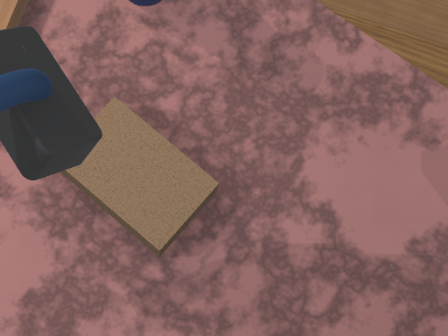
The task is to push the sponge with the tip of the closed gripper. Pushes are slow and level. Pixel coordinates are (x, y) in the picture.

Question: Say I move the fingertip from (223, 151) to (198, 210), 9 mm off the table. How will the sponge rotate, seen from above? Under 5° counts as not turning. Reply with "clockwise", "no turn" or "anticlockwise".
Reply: clockwise
